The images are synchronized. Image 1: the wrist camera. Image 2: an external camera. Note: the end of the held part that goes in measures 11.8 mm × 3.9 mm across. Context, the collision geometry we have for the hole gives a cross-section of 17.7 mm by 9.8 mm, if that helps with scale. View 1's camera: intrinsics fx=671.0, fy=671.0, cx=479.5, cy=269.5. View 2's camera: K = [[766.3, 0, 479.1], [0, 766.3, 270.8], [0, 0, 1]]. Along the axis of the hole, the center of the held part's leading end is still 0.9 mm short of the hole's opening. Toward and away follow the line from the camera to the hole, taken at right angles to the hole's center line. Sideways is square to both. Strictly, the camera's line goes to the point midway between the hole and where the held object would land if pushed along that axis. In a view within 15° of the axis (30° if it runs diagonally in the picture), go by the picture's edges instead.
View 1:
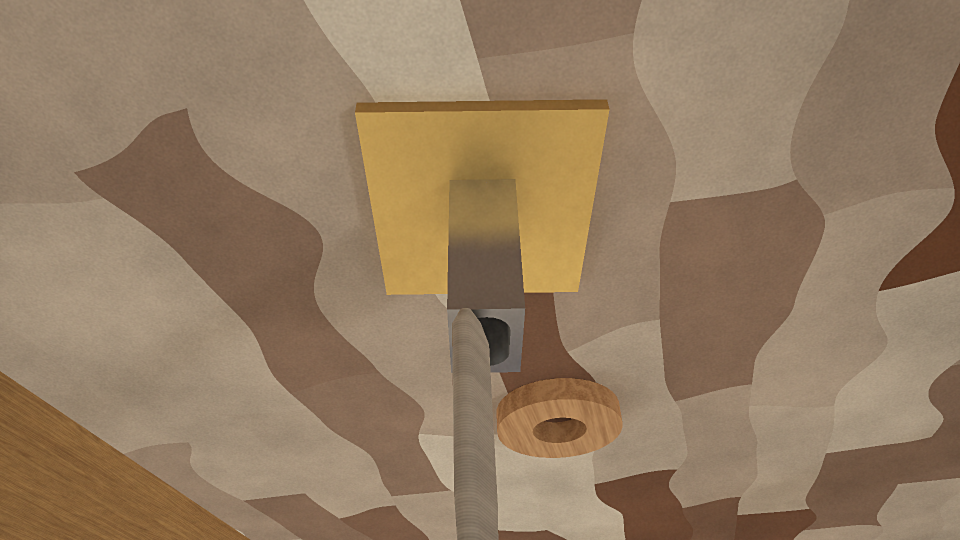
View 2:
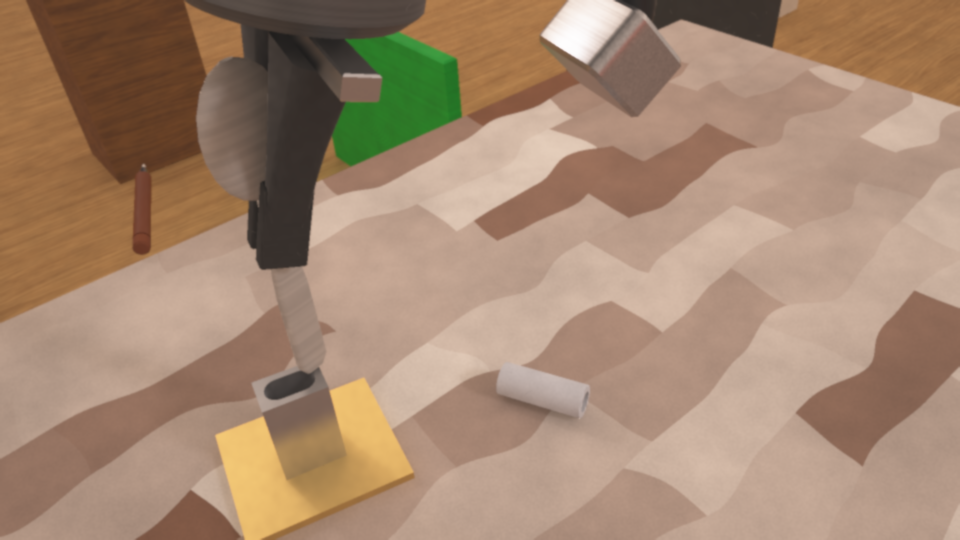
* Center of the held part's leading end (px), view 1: [470, 318]
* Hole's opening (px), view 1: [485, 342]
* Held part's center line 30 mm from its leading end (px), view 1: [475, 465]
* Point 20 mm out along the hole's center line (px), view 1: [488, 432]
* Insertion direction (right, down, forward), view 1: [-0.02, -0.76, 0.65]
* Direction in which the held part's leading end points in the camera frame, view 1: [-0.04, -0.76, 0.64]
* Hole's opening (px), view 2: [289, 384]
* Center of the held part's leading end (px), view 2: [314, 366]
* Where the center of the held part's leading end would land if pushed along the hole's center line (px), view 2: [314, 368]
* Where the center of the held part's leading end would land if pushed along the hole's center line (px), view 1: [470, 314]

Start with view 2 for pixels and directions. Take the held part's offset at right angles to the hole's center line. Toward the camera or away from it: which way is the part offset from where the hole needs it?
Away

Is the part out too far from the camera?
Yes

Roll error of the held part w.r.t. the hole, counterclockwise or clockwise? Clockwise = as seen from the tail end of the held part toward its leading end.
Counterclockwise

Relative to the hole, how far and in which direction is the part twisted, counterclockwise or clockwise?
It's twisted 22° counterclockwise.

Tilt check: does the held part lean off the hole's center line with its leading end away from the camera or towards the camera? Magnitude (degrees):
Away, 1°

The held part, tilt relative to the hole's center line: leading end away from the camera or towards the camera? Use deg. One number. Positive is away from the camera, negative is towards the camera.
1

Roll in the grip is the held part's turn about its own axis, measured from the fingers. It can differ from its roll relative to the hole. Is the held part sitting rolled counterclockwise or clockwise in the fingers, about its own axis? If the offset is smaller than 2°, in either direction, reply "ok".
Counterclockwise
